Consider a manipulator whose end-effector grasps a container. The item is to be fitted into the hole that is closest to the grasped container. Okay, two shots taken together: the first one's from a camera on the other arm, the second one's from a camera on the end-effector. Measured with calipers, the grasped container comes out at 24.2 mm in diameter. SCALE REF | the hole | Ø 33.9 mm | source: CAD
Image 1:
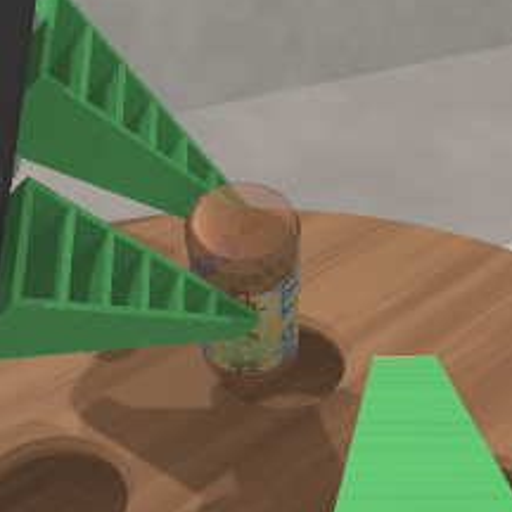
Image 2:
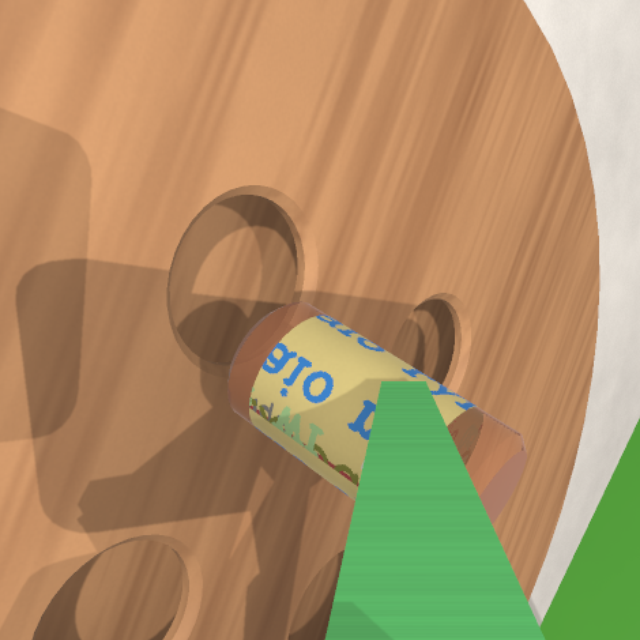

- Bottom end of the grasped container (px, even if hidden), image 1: (249, 347)
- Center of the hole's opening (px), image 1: (281, 358)
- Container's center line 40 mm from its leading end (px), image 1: (243, 248)
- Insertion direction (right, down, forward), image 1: [-0.05, 0.70, 0.71]
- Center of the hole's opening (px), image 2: (249, 284)
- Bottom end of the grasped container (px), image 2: (268, 355)
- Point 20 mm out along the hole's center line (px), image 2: (323, 307)
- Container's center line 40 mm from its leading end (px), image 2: (443, 473)
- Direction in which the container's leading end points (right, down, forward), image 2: [-0.76, -0.48, 0.43]
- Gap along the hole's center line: 11.0 mm
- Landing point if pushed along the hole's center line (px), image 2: (230, 340)
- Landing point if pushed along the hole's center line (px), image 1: (250, 379)
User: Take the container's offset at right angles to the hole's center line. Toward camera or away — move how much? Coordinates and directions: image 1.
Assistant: 7.9 mm away from the camera.
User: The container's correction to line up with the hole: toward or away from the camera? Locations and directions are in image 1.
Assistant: Away
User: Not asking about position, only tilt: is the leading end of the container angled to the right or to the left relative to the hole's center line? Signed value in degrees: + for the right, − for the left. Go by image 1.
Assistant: 0.7
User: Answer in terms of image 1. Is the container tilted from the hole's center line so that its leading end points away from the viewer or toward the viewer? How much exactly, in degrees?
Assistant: Away, 16.2°
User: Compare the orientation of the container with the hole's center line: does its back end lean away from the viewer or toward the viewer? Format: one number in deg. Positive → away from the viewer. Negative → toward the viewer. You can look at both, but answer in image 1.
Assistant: -16.2
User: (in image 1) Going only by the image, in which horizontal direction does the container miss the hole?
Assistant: Leftward
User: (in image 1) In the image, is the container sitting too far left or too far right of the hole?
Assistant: Left
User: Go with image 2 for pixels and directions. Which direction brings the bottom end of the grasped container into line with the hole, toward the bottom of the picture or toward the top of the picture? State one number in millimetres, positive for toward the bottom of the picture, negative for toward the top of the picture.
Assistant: -11.4
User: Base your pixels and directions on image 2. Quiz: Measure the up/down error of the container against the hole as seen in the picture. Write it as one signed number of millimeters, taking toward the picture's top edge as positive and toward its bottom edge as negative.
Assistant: -11.4 mm
